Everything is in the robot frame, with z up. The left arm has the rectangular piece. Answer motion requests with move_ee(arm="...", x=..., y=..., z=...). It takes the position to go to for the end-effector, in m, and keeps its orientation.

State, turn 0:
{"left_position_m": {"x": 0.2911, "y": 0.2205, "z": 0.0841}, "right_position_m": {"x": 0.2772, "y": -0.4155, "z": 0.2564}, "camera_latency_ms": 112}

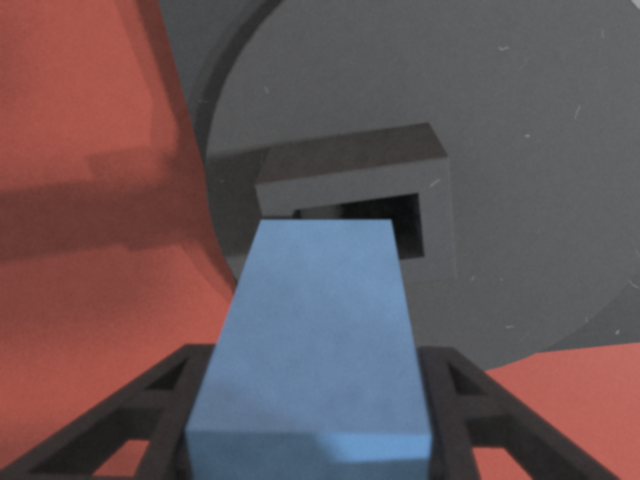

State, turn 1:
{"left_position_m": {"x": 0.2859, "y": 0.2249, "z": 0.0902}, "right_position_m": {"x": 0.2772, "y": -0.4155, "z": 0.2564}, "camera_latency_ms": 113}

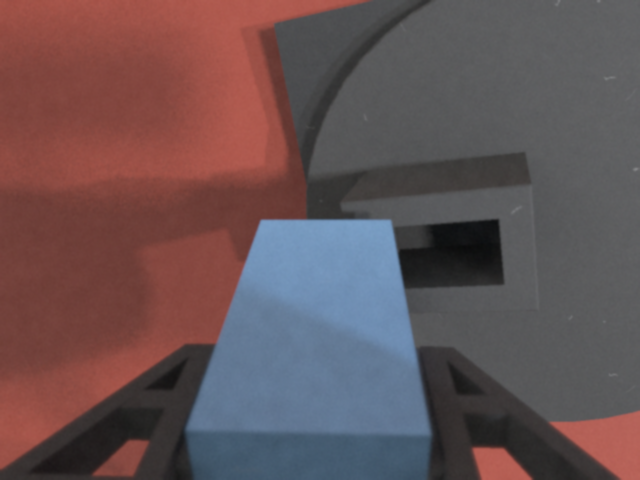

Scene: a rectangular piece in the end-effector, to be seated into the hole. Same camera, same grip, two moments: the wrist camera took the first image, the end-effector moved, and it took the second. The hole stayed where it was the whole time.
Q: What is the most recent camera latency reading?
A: 113 ms

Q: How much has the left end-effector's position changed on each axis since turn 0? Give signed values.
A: {"x": -0.0052, "y": 0.0044, "z": 0.0061}

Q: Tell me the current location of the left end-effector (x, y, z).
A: {"x": 0.2859, "y": 0.2249, "z": 0.0902}
